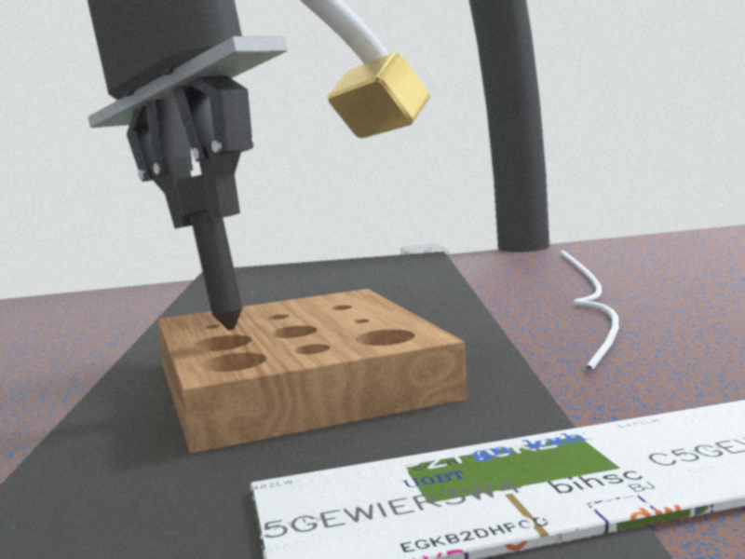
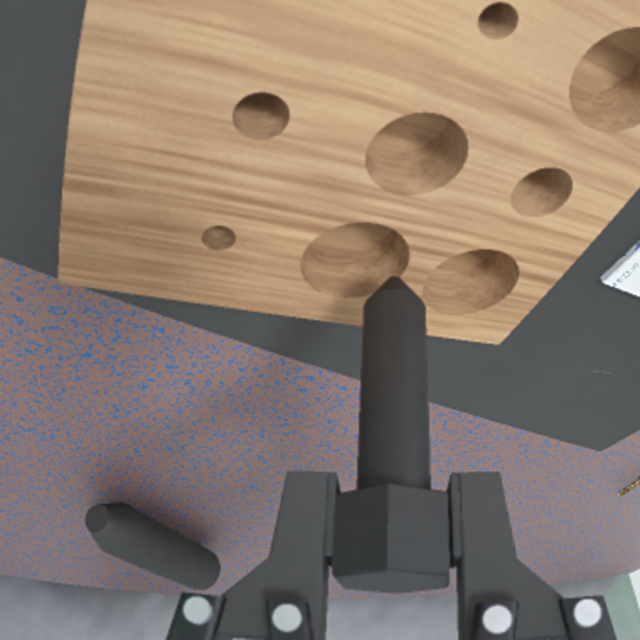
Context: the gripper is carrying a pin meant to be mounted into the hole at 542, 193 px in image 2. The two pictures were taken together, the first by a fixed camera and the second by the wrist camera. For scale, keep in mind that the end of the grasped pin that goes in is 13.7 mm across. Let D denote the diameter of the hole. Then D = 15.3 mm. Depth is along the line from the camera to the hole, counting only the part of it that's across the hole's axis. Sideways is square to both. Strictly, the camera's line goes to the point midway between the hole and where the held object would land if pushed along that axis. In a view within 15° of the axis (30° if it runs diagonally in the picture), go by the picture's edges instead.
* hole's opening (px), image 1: [312, 349]
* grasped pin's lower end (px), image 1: [231, 329]
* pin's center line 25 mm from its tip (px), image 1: [219, 273]
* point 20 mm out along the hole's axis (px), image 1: [308, 302]
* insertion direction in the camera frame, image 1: [0.07, 0.98, 0.18]
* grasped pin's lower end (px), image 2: [394, 279]
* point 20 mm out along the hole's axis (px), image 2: [573, 257]
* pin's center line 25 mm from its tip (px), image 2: [394, 374]
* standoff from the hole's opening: 7.0 mm
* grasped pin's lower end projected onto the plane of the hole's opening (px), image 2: [389, 257]
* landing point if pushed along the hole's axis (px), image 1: [233, 345]

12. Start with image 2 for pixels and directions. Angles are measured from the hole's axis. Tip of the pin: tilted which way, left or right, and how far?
10° to the right

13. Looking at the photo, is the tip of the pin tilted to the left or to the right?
To the right.

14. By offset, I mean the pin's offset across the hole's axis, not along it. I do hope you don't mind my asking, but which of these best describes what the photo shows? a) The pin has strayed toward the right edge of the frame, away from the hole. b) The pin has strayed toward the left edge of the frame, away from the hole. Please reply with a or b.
b

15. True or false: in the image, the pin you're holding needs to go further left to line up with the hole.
False

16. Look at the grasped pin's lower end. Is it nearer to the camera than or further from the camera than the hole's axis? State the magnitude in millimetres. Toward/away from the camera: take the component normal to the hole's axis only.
3.0 mm further

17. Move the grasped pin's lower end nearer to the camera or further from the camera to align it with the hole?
nearer

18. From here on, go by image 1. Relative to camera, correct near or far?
Near

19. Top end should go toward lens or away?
toward

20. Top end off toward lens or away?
away

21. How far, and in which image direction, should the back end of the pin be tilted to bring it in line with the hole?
7° to the right

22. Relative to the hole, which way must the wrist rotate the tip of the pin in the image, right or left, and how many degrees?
Left, 7 degrees
